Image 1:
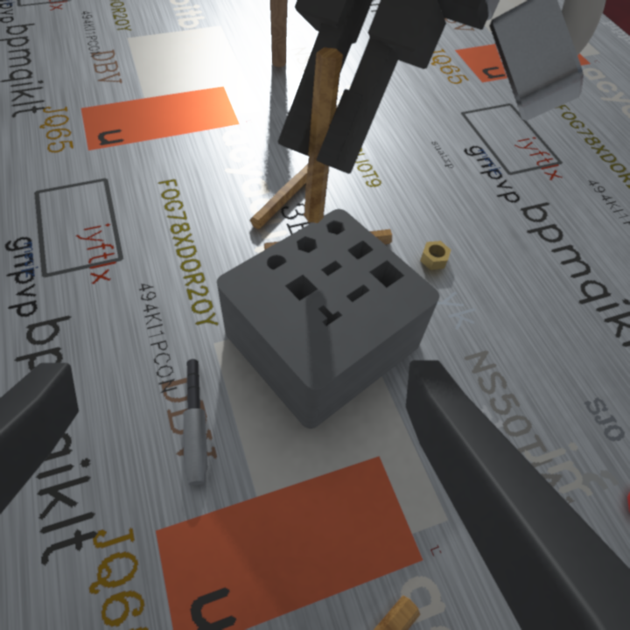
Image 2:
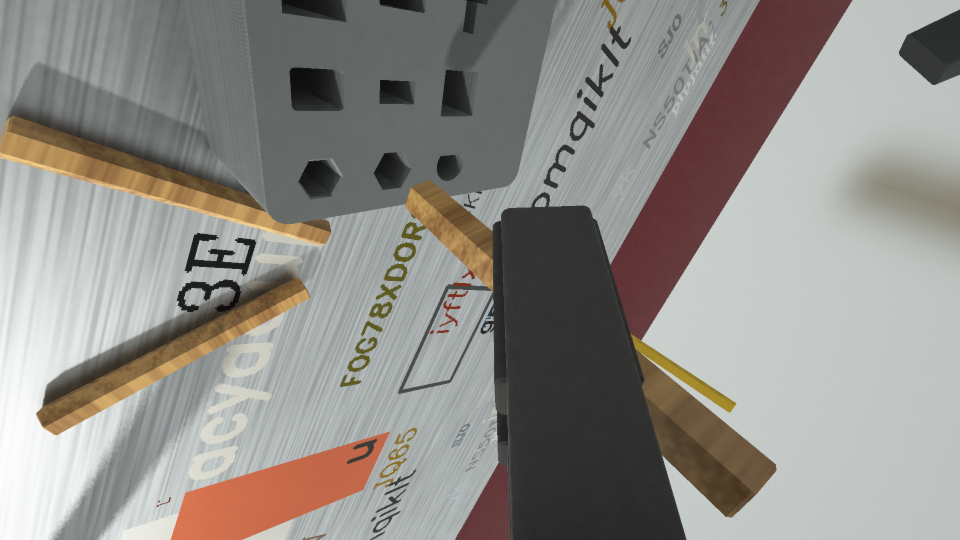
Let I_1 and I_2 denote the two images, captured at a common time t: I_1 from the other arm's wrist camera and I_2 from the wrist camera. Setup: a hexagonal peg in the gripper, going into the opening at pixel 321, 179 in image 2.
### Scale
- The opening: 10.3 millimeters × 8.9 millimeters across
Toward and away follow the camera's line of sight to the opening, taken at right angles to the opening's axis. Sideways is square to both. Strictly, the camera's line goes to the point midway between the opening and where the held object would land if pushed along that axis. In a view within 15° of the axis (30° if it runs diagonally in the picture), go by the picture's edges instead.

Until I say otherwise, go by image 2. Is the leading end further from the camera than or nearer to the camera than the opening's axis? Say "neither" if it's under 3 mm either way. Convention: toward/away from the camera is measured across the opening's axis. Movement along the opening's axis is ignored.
Further
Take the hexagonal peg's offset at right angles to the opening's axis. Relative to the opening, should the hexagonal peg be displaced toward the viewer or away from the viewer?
Toward the viewer
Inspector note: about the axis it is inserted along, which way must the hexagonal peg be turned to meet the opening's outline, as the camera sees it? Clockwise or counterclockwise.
clockwise
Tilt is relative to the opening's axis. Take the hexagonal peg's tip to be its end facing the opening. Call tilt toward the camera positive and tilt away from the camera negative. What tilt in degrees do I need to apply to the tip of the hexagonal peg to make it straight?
+2°
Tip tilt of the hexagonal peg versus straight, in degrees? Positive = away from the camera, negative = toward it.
+2°
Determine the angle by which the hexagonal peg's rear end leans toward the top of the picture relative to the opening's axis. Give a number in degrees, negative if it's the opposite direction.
-6
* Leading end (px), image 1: (313, 217)
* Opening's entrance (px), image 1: (335, 227)
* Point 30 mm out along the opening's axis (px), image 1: (340, 185)
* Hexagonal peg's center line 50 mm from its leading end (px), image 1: (322, 126)
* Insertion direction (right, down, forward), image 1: [-0.05, 0.55, 0.83]
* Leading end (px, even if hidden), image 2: (422, 198)
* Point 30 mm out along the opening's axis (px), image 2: (388, 233)
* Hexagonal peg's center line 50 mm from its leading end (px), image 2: (572, 332)
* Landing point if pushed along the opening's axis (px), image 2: (382, 171)
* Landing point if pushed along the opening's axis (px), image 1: (311, 241)
